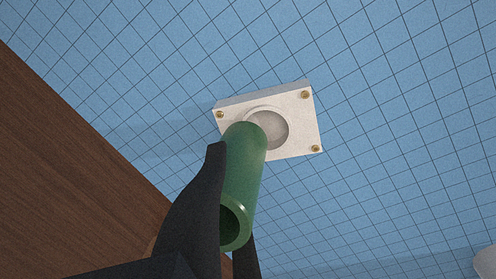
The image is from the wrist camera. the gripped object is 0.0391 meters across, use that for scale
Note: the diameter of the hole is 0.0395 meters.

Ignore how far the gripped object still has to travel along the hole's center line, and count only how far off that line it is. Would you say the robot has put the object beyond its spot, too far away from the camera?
Yes
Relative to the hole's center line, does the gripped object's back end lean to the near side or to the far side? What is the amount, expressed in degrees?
7° to the near side
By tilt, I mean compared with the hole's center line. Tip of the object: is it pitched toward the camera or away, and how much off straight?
Away, 7°
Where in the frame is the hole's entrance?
(265, 131)
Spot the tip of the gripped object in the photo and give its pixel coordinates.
(245, 142)
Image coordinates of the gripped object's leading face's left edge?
(223, 137)
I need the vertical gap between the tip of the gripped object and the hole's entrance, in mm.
7
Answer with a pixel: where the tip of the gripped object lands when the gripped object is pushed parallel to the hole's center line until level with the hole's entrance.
(246, 138)
